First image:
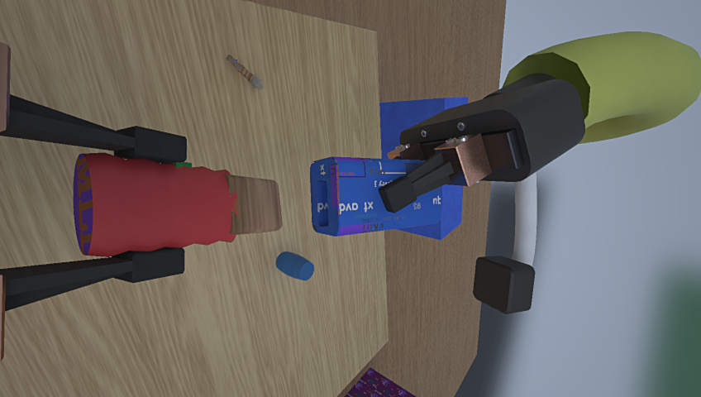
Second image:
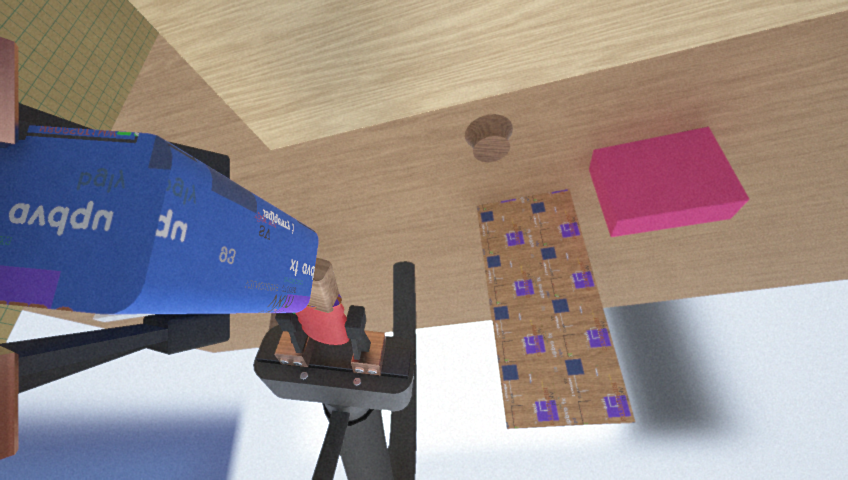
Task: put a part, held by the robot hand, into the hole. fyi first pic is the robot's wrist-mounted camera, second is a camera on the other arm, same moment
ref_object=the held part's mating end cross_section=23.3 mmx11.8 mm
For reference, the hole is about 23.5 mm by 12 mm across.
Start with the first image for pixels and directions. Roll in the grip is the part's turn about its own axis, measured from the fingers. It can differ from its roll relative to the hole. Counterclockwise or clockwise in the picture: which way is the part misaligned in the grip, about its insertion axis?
counterclockwise

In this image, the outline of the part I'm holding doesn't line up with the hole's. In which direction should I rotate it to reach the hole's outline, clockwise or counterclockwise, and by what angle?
Clockwise, 9°.

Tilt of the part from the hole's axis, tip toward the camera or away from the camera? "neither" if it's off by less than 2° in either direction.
Away

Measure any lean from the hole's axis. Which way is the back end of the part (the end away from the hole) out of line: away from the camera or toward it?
Toward it

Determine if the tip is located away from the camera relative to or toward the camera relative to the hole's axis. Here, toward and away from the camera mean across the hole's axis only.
Away

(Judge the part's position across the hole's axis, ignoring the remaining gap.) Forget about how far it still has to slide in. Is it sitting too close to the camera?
No
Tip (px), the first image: (271, 206)
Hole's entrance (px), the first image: (322, 203)
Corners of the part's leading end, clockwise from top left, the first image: (260, 185), (277, 180), (282, 228), (264, 231)
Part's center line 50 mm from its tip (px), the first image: (155, 204)
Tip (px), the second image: (302, 265)
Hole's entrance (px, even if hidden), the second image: (273, 263)
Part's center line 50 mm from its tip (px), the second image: (322, 319)
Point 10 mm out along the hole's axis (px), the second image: (285, 266)
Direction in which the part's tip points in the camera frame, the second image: [0.07, -0.62, -0.78]
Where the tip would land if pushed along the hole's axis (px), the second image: (274, 256)
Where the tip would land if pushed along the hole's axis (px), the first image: (320, 203)
